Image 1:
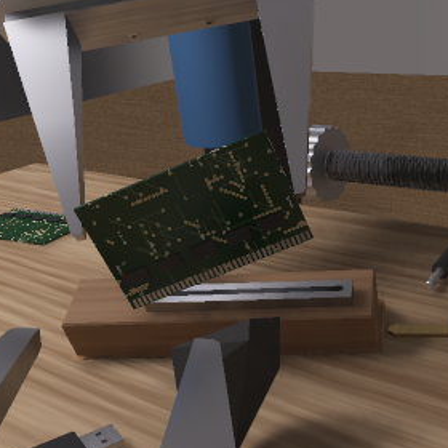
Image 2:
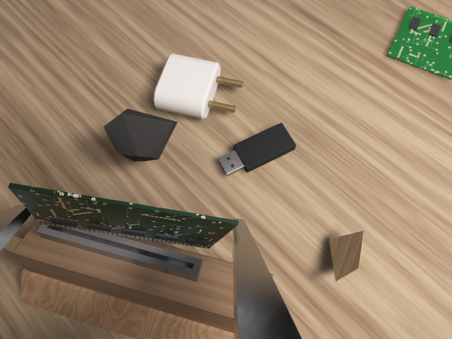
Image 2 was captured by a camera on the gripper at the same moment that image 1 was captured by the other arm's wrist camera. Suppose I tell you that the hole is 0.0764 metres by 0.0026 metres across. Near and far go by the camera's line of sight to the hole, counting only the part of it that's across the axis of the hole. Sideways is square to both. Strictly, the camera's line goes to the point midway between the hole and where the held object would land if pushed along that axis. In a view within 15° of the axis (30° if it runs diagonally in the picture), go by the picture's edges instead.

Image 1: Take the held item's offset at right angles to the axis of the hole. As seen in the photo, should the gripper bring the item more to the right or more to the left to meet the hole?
It should bring it more to the right.
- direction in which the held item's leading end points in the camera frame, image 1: [0.37, 0.82, 0.43]
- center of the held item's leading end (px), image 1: (222, 273)
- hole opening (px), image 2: (118, 245)
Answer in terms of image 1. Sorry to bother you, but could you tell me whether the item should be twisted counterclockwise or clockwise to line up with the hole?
Clockwise
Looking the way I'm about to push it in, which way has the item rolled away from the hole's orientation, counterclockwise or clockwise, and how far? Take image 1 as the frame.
Counterclockwise, 13°.
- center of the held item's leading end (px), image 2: (129, 235)
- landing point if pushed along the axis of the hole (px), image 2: (132, 247)
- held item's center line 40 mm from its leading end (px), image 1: (175, 184)
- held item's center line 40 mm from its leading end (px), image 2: (131, 210)
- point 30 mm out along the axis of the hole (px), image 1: (231, 236)
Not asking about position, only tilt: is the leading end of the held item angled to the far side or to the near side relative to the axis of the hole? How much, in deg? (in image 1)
near side, 19°
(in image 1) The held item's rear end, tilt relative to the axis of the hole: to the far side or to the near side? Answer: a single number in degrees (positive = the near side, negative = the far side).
-19
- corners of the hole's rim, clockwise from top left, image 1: (155, 291), (341, 285), (341, 290), (154, 296)
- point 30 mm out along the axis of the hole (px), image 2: (106, 209)
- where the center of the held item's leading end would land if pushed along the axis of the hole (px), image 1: (228, 293)
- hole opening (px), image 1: (246, 291)
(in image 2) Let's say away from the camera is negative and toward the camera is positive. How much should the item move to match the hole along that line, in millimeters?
-4 mm
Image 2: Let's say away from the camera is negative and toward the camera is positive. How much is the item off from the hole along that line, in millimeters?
+4 mm
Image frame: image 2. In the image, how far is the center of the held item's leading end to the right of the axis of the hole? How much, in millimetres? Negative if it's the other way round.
6
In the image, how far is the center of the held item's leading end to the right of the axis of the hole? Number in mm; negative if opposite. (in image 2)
6
